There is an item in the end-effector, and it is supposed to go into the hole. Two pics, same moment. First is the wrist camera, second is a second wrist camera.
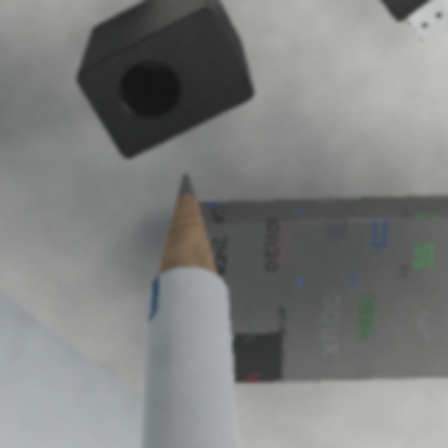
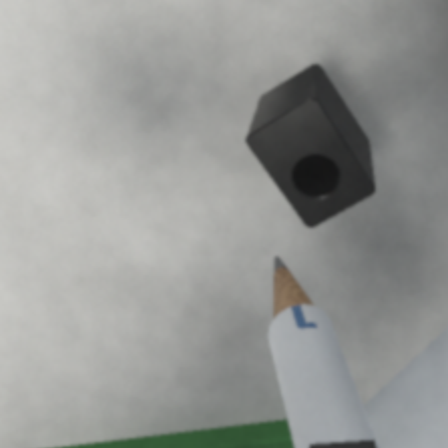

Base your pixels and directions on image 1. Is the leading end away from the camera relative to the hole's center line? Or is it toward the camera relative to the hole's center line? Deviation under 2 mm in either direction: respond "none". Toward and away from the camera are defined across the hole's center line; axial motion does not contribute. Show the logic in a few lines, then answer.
Image 1: leading end at [186, 176], hole at [149, 90]
Image 2: leading end at [276, 258], hole at [316, 177]
Let g be the gap along the axis, d the offset away from image 1's camera, and s the offset to the right in image 1
s ≈ 8.9 mm
In image 1 it looks 16.3 mm out along the axis: 0.34 g + 0.94 d - 0.05 s = 16.3
In image 2 it looks 21.4 mm out along the axis: 0.4 g - 0.1 d - 0.91 s = 21.4
Solving: g = 71.7 mm, d = -8.1 mm
=> Toward
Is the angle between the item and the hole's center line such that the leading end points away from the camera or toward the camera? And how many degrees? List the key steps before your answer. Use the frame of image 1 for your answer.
Leading end at [186, 176]
50 mm back along its center line: [188, 382]
If it were straight, that would be at [190, 323]
The difference has a component of 64.5 px away from the camera
At about 5.63 px/mm, that's 64.5 / 5.63 = 11.5 mm
Its back end leans asin(11.5 / 50) = 13° that way, so its leading end points toward the camera
=> Toward, 13°
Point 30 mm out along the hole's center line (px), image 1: [146, 131]
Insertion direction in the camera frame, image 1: [0.00, -0.37, 0.93]
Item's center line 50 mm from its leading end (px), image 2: [317, 386]
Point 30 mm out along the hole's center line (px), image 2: [313, 215]
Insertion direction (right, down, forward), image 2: [0.00, -0.37, 0.93]
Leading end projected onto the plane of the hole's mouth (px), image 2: [292, 154]
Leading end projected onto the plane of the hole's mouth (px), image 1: [182, 65]
